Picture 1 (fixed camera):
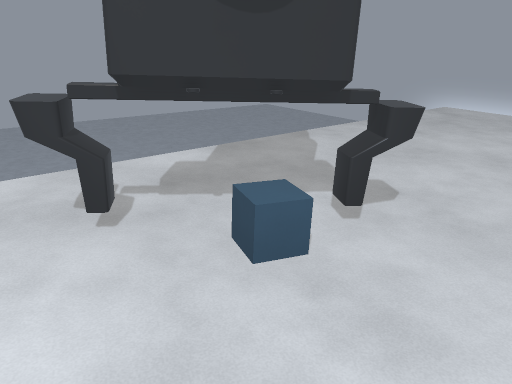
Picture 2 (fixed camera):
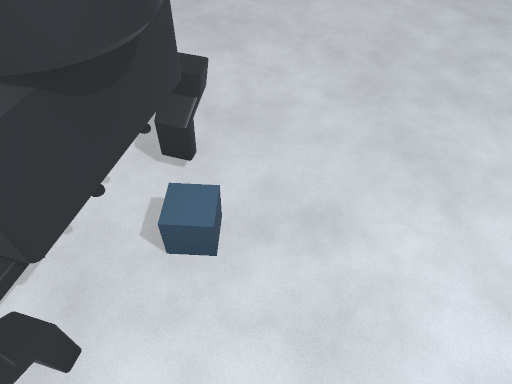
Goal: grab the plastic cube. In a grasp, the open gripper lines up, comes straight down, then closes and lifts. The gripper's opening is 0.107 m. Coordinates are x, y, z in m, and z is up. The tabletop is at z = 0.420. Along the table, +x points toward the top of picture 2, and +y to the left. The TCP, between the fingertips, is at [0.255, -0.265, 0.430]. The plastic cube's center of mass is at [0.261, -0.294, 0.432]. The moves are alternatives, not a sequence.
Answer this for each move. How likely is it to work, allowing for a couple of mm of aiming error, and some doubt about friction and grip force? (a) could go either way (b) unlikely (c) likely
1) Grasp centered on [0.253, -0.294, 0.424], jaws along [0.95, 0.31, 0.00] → c
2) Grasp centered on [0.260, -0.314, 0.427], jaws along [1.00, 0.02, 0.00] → a
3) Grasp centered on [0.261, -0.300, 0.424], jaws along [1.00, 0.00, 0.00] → c
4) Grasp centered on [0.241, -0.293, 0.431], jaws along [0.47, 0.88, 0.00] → b
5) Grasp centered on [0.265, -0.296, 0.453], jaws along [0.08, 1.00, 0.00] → b
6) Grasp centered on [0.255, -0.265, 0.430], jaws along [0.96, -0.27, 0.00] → b
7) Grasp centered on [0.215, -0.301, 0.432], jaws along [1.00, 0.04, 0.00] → b
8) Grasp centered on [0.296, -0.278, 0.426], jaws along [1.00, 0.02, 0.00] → b
